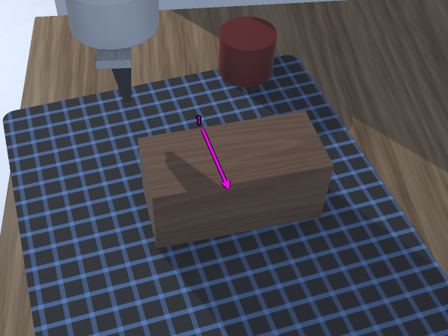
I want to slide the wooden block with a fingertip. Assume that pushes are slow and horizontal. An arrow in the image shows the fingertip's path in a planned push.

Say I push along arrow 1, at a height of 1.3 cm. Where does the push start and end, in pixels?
From (202, 130) to (227, 187)

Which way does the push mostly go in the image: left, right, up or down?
down

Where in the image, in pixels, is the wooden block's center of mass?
(231, 178)

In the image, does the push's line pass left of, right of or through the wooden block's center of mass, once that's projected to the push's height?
Through it

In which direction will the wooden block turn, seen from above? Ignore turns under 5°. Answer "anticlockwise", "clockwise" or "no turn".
no turn
